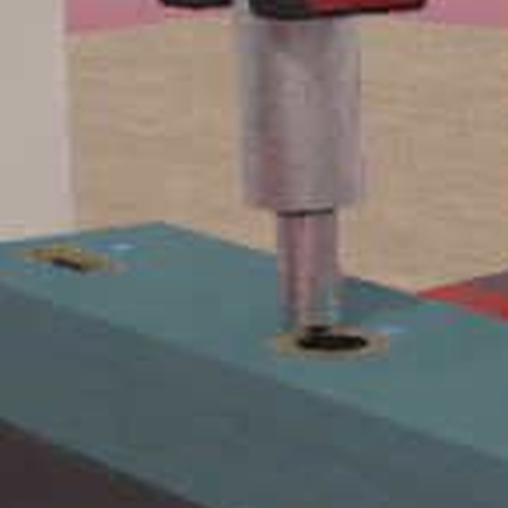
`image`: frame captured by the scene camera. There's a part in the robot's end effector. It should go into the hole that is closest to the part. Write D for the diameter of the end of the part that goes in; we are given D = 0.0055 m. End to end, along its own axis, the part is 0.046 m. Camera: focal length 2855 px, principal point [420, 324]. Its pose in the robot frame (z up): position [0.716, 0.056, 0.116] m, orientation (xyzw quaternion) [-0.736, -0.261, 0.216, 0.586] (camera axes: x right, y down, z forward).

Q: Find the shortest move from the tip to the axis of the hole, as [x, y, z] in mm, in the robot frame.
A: [4.2, -2.1, 0.0]
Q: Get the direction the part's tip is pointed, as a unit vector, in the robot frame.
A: [0.05, 0.00, -1.00]
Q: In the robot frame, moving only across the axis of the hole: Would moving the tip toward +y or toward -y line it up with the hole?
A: -y
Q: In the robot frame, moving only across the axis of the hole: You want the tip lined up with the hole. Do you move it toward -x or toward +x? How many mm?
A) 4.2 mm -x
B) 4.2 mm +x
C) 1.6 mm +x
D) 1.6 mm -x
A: B
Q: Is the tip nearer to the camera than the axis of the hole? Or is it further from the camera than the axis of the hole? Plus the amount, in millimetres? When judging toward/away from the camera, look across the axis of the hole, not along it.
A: 4.4 mm further
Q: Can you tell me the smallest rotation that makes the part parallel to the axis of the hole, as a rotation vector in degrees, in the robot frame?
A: [0, 3, 0]
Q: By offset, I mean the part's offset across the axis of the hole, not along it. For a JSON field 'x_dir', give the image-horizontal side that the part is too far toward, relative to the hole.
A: left
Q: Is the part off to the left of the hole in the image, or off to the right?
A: It's off to the left.
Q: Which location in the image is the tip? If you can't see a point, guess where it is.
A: [311, 329]
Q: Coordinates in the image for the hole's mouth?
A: [332, 343]
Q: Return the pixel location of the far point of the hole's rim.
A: [332, 335]
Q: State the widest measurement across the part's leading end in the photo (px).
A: 45
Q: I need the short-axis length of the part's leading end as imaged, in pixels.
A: 8
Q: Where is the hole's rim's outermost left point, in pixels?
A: [295, 344]
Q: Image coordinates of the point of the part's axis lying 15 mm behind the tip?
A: [302, 154]
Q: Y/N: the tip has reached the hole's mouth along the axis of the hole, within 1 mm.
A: yes
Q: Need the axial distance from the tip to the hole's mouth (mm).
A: 0.2
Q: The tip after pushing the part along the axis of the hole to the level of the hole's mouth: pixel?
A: [311, 332]
